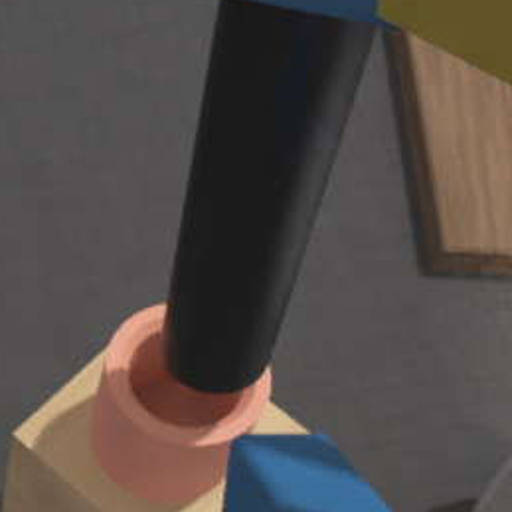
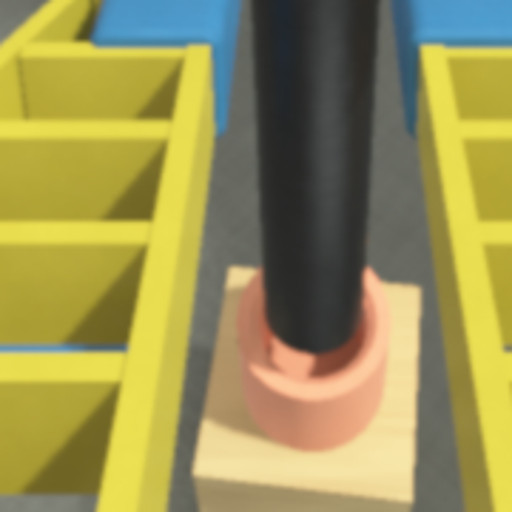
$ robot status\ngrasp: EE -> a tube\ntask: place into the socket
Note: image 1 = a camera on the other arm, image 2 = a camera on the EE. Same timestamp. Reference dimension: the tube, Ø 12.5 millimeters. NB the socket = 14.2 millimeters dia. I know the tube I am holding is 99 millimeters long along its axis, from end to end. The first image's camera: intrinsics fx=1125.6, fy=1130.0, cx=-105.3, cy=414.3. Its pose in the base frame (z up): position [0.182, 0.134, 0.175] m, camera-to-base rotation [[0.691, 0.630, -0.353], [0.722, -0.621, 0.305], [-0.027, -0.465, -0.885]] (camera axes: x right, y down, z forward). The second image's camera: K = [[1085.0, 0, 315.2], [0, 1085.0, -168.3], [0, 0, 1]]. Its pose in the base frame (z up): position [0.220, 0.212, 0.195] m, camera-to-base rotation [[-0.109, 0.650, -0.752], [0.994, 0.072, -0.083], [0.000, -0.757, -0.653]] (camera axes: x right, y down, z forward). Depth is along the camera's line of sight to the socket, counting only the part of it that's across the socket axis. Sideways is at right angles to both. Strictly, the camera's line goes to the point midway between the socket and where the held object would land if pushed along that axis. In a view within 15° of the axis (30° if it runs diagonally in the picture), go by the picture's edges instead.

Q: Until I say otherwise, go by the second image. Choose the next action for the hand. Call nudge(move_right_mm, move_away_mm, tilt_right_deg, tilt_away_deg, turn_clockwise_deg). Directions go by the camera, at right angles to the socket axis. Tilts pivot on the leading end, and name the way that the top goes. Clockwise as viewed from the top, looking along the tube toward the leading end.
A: nudge(0.0, 1.9, 0, -6, 0)
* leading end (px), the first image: (214, 348)
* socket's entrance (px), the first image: (187, 371)
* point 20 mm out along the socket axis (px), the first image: (225, 277)
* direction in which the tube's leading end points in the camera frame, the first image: [0.10, 0.52, 0.85]
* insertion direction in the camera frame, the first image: [0.03, 0.47, 0.88]
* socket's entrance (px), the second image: (313, 318)
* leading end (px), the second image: (313, 306)
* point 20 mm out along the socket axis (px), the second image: (313, 239)
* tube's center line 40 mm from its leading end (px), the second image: (314, 85)
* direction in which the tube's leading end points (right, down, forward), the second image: [0.00, 0.82, 0.58]
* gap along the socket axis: 7.3 mm
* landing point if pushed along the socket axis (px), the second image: (313, 333)
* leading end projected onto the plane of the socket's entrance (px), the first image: (201, 380)
